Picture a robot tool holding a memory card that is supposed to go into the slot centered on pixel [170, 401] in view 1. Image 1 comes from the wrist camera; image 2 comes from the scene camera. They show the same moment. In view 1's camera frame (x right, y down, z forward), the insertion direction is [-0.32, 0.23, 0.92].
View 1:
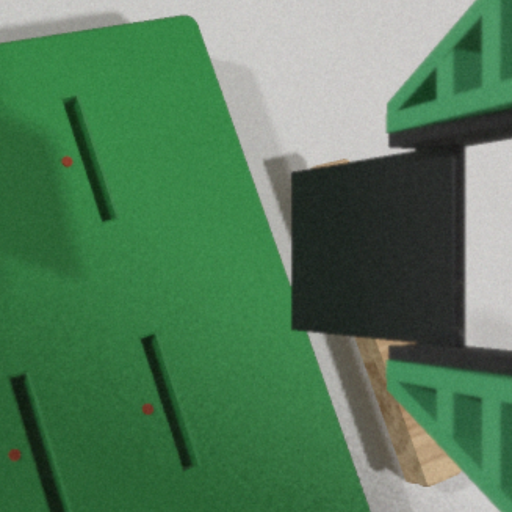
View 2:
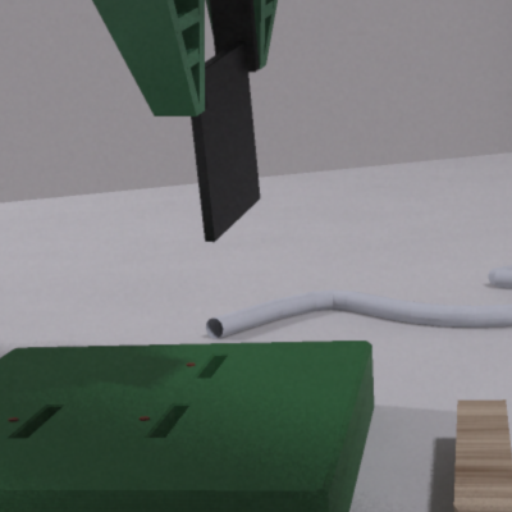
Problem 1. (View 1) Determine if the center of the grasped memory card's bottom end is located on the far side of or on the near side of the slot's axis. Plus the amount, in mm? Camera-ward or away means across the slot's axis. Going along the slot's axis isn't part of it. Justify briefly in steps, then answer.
View 1: leading end at [296, 251], slot at [170, 401]
View 2: leading end at [233, 220], slot at [169, 419]
Let g be the gap along the axis, d the offset away from view 1's camera, and s the offset downward in view 1
s ≈ -16.6 mm
In view 1 it looks 23.8 mm out along the axis: 0.43 g + 0.9 d + 0.11 s = 23.8
In view 2 it looks 37.6 mm out along the axis: 0.97 g - 0.05 d - 0.24 s = 37.6
Solving: g = 35.3 mm, d = 11.6 mm
=> far side, 11.6 mm
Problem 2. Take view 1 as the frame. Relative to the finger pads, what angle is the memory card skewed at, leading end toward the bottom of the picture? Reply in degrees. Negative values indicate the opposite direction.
0
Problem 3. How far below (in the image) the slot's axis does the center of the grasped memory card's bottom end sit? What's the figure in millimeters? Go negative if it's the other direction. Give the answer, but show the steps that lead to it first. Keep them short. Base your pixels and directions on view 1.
Leading end at [296, 251], slot at [170, 401]
Gap along the axis ≈ 35.3 mm
Pushed straight in, it lands at [194, 297]
Its miss has a component of 90.3 px toward the top of the picture
Scale that way ≈ 5.43 px/mm
Offset = 90.3 / 5.43 = 16.6 mm
=> -16.6
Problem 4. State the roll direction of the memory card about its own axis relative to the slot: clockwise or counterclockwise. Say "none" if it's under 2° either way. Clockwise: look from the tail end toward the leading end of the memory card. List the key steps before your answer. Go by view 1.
Across its leading end, its midline runs from [296, 330] to [296, 172]
Matched to the slot, that would run from [312, 327] to [280, 173]
So it's rolled about 14° clockwise
=> clockwise
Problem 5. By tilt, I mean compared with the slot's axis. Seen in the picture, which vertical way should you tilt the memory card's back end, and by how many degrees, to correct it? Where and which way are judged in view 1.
Up, 14°
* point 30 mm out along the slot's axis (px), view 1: [253, 382]
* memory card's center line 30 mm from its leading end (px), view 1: [447, 246]
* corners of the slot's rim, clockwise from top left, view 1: [141, 337], [156, 333], [199, 465], [185, 471]
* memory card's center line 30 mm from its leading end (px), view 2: [217, 67]
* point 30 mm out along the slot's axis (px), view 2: [159, 261]
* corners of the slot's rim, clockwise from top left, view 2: [174, 403], [189, 403], [164, 436], [147, 436]
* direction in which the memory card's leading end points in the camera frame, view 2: [0.12, 0.91, 0.40]
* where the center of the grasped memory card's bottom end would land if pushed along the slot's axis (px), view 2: [243, 397]
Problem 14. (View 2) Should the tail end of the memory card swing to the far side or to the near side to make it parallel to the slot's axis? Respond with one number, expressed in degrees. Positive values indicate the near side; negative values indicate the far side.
-13
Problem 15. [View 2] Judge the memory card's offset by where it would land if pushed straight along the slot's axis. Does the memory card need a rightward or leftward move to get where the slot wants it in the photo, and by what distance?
Leftward, 14.4 mm
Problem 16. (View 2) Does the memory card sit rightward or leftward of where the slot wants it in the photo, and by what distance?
Rightward, 14.4 mm
